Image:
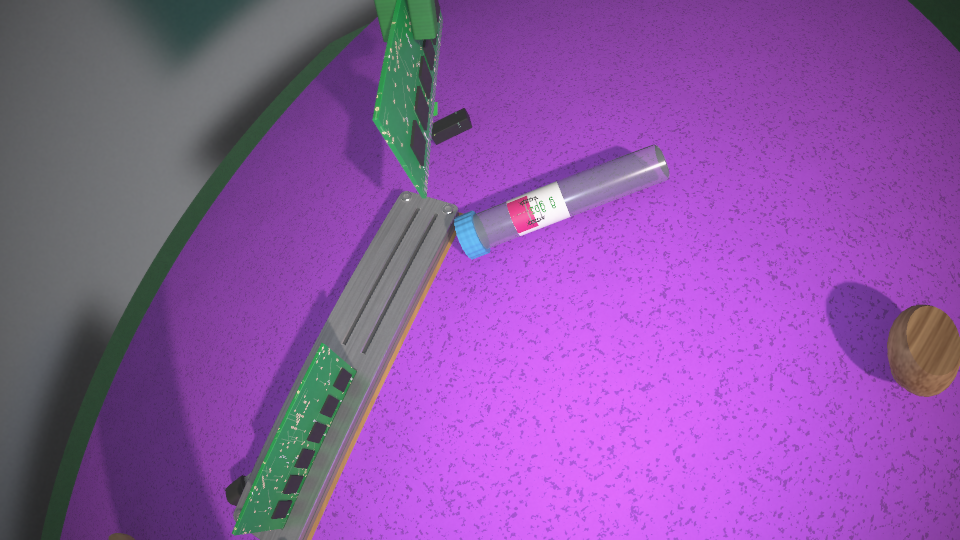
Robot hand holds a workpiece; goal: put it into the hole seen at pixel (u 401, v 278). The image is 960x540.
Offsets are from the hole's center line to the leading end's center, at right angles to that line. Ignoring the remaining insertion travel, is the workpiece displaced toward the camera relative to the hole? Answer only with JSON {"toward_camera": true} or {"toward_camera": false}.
{"toward_camera": false}
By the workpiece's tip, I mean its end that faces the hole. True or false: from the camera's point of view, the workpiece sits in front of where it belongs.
False
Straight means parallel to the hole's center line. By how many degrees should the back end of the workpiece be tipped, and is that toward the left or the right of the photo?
9°, toward the right.
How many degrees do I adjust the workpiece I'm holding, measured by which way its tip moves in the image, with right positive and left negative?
-9°
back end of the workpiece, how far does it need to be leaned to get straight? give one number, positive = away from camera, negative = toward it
+12°
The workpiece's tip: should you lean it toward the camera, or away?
toward
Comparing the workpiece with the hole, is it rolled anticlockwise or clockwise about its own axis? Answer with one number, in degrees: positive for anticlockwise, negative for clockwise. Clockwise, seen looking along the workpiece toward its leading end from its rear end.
19
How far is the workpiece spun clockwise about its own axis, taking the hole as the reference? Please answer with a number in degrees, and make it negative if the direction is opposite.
-19
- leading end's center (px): (433, 94)
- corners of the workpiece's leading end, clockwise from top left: (439, 23), (442, 23), (427, 192), (422, 192)
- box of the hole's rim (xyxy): [362, 215, 436, 350]
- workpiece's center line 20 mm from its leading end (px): (420, 61)
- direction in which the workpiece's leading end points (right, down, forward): [0.14, 0.24, 0.96]
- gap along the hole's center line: 93 mm
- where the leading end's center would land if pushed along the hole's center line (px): (452, 227)
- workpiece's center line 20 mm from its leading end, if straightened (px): (427, 52)
